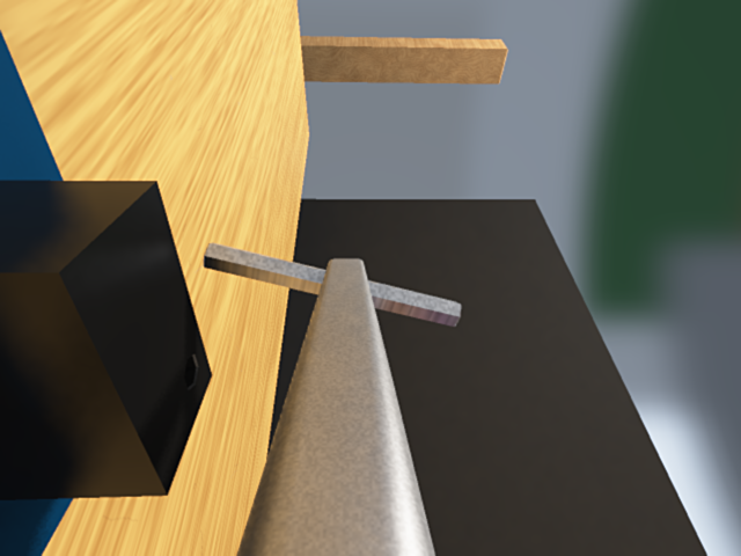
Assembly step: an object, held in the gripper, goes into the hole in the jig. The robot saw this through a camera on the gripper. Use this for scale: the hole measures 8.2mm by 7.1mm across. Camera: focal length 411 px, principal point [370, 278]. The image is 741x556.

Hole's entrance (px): [191, 371]
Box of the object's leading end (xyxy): [203, 244, 211, 265]

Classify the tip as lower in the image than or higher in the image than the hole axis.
Higher

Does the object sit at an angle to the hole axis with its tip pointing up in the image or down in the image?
Up

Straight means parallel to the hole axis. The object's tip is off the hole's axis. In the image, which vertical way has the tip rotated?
Up

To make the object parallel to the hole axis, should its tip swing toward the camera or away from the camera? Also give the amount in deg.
6 degrees away

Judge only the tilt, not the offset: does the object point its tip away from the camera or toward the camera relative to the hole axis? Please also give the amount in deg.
6 degrees toward
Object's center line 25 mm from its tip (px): [304, 278]
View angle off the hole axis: 69 degrees
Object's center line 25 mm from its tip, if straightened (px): [306, 254]
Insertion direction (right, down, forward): [-1.00, 0.01, -0.04]
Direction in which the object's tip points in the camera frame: [-0.96, -0.24, -0.13]
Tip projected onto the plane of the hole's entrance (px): [193, 254]
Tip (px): [207, 254]
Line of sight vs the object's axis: 76 degrees
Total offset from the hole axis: 2.9 cm
